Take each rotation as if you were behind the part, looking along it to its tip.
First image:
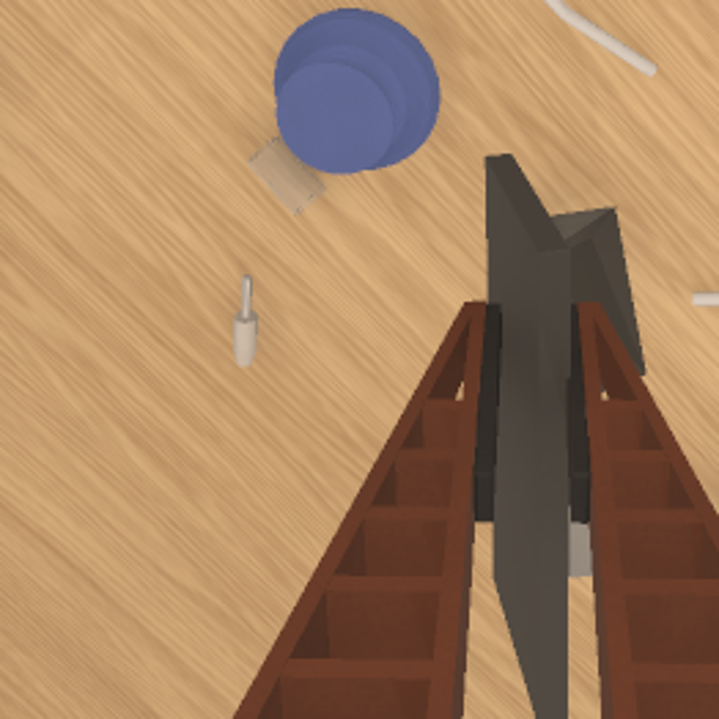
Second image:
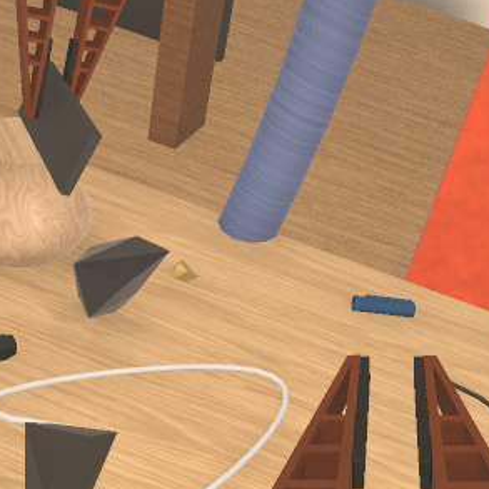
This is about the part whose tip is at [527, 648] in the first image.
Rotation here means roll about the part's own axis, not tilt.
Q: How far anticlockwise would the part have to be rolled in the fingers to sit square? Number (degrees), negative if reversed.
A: -14.6
